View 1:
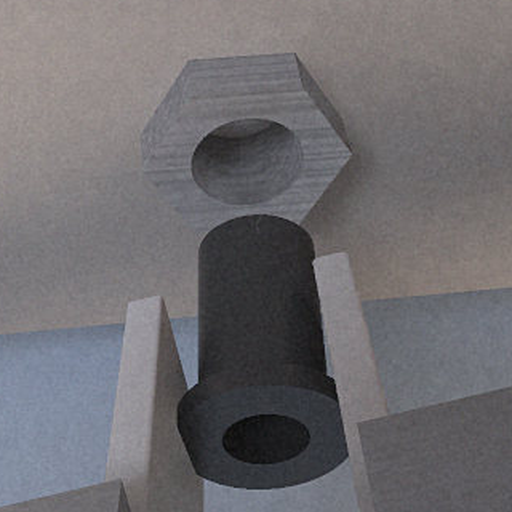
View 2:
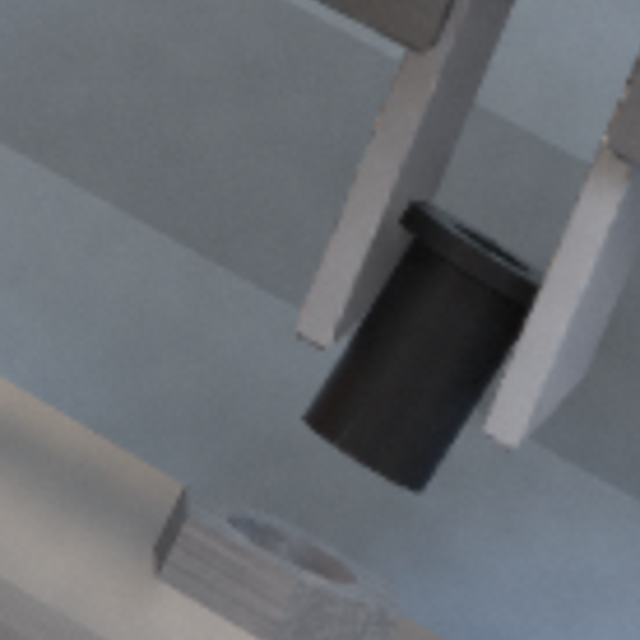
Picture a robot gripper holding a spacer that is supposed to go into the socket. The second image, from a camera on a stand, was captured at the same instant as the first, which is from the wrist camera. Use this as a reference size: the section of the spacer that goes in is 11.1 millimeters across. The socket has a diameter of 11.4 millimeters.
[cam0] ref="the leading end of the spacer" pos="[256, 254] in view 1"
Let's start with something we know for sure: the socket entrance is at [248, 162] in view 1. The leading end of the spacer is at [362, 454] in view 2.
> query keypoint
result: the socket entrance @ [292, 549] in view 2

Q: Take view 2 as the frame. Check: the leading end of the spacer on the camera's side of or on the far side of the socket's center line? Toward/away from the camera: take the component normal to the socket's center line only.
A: far side

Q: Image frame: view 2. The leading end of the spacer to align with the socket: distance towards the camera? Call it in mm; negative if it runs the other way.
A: 4

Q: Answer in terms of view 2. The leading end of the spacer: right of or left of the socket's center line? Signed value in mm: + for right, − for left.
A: 2

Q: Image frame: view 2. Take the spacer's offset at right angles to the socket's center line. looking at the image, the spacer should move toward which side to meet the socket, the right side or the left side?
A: the left side

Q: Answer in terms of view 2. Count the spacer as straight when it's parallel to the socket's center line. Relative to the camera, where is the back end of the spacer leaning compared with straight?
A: Away from the camera
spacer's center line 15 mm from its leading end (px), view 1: [263, 396]
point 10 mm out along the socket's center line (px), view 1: [260, 236]
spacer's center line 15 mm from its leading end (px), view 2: [464, 291]
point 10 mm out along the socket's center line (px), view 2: [349, 434]
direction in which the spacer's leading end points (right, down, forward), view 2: [-0.53, 0.85, 0.00]
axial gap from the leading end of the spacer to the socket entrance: 8 mm
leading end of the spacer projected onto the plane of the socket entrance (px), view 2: [314, 551]
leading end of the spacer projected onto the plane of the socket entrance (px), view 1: [246, 192]
